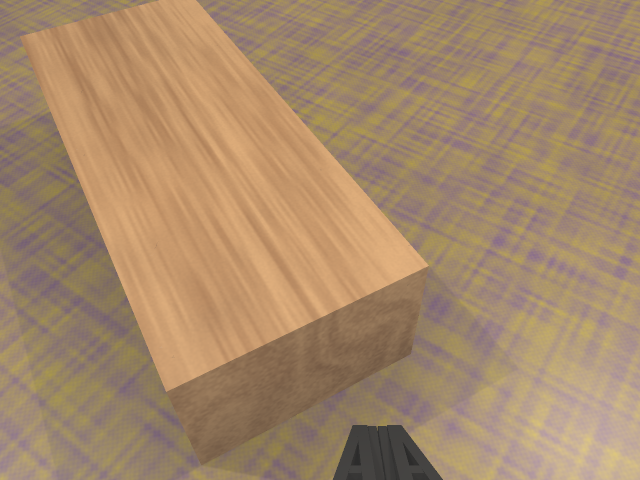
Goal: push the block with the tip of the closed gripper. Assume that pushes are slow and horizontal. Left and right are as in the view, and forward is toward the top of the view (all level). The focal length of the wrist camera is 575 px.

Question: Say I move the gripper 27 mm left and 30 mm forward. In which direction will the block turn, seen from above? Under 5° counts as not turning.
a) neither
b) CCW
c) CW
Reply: a

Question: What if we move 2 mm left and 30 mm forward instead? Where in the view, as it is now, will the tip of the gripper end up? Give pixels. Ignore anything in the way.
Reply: (360, 319)
